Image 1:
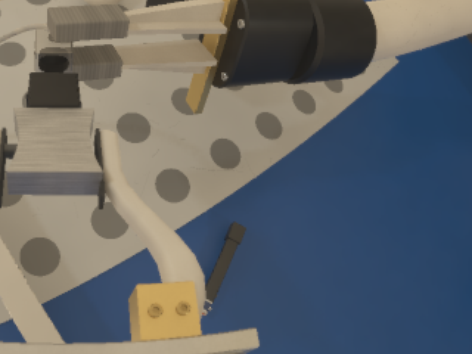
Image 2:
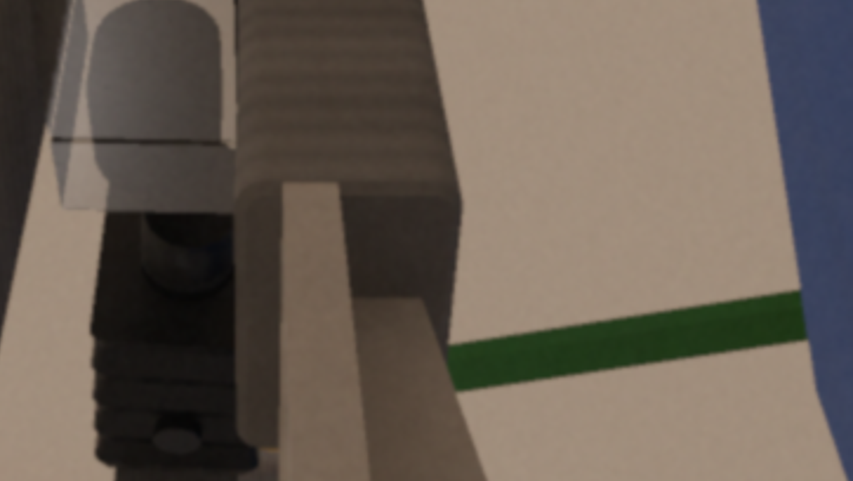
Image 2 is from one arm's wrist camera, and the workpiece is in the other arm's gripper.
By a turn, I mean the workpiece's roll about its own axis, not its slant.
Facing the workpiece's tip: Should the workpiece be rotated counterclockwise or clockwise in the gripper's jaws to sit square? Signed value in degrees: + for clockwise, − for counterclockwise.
0
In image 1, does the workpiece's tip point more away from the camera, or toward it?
Away
